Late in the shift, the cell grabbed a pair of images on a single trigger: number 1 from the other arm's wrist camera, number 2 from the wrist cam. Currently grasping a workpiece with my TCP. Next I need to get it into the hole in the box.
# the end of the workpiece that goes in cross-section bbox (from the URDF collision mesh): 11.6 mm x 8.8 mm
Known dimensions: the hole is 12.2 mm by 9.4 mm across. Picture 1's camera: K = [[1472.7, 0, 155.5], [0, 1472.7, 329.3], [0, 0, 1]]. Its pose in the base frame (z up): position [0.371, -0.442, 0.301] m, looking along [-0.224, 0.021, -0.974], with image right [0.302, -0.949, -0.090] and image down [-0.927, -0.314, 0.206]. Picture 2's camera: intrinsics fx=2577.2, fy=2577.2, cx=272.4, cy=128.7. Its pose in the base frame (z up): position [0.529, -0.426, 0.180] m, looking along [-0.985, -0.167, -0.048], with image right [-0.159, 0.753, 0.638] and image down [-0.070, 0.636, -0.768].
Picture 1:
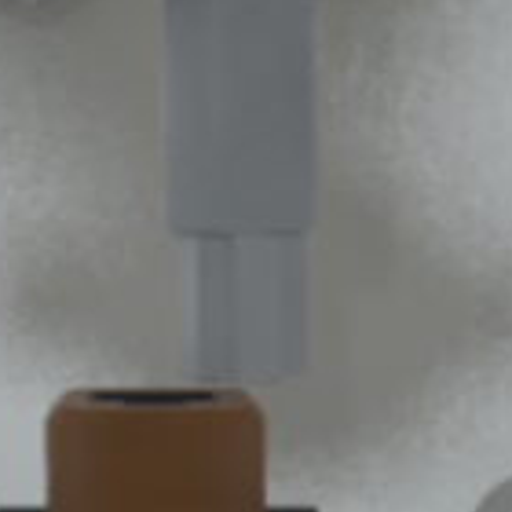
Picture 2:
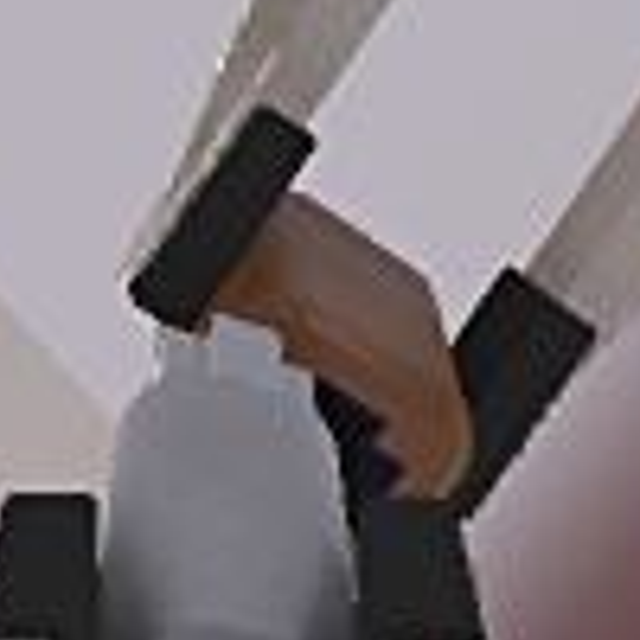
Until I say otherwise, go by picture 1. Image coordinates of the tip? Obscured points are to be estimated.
(242, 377)
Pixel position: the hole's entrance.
(153, 396)
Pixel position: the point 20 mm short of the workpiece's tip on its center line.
(240, 182)
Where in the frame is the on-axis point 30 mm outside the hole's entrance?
(153, 107)
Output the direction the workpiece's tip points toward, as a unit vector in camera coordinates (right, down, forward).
[0.01, 1.00, 0.09]
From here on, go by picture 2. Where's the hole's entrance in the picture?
(306, 463)
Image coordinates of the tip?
(224, 387)
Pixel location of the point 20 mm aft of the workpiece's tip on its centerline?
(226, 481)
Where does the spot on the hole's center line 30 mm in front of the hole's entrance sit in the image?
(317, 619)
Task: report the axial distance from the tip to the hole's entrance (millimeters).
2.3
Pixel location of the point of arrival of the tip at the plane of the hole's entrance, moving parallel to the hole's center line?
(225, 378)
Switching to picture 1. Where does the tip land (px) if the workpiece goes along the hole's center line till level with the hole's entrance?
(242, 399)
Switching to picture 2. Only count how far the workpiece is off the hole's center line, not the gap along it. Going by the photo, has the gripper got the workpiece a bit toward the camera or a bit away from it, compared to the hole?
A bit toward the camera, 7.1 mm.
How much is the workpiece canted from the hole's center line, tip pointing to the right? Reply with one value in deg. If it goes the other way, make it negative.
-1
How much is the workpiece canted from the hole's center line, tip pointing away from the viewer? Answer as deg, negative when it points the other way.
0
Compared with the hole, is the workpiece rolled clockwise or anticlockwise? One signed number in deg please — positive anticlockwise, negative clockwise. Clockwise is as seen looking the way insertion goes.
+16
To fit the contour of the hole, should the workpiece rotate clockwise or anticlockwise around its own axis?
clockwise
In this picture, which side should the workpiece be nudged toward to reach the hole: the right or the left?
It should be nudged toward the right.
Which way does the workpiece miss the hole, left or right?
left
